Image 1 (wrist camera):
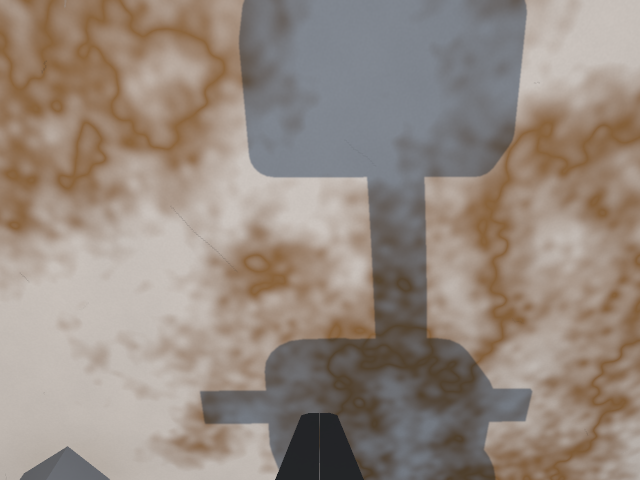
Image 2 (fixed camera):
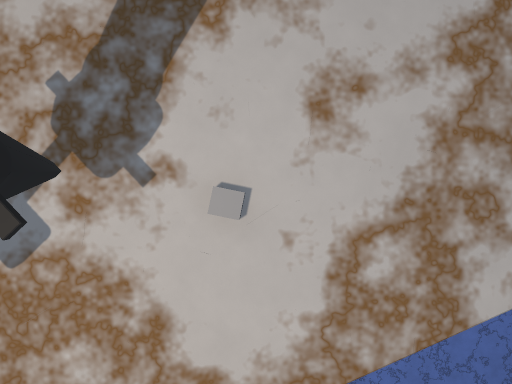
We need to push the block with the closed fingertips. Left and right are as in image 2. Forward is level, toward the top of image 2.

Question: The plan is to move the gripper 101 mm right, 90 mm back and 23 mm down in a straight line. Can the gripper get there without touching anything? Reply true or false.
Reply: true
